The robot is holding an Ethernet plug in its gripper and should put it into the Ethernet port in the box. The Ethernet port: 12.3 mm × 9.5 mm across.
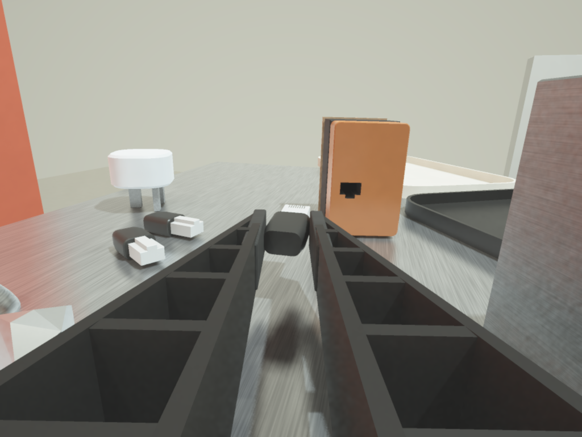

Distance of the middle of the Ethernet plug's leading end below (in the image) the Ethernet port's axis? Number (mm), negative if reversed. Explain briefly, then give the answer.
Tip at (297, 211), Ethernet port at (350, 188)
Gap along the axis ≈ 42.7 mm
Pushed straight in, it lands at (296, 191)
Its miss has a component of 3.0 px down in the image
Scale that way ≈ 1.67 px/mm
Offset = 3.0 / 1.67 = 1.8 mm
Answer: 1.8
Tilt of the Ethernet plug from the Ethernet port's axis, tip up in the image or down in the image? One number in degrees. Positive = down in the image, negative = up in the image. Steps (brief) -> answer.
Tip at (297, 211)
30 mm back along its center line: (284, 238)
If it were straight, that would be at (298, 233)
The difference has a component of 5.3 px down in the image
At about 2.44 px/mm, that's 5.3 / 2.44 = 2.2 mm
Its rear end leans asin(2.2 / 30) = 4° that way, so its tip points up in the image
Answer: -4
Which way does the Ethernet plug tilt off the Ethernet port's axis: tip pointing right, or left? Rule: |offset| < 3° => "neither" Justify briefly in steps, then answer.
Tip at (297, 211)
30 mm back along its center line: (284, 238)
If it were straight, that would be at (298, 233)
The difference has a component of 14.4 px left
At about 2.6 px/mm, that's 14.4 / 2.6 = 5.5 mm
Its rear end leans asin(5.5 / 30) = 11° that way, so its tip points right
Answer: Right
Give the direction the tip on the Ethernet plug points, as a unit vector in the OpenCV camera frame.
[0.19, -0.36, 0.91]
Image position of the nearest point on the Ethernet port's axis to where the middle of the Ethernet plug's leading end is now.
(365, 208)
